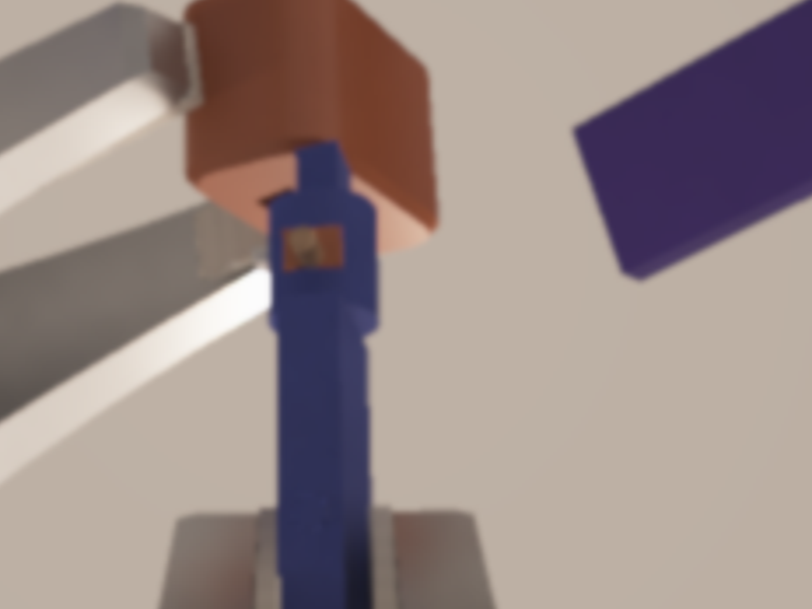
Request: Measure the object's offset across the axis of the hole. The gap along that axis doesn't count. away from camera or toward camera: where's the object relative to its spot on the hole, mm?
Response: toward camera, 10 mm
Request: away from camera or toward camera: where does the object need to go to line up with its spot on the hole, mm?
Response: away from camera, 10 mm
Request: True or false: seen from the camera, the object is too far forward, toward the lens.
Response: True
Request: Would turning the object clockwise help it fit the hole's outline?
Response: No.
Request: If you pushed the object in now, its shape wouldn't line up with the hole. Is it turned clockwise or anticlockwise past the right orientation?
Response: It's turned clockwise past it.
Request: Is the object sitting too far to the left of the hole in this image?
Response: No
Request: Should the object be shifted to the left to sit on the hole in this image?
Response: Yes
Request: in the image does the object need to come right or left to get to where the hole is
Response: left
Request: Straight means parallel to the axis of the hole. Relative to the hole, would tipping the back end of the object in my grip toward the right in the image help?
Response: Yes
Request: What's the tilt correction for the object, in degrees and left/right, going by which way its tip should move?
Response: 2° left
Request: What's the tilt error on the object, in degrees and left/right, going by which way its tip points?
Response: 2° right
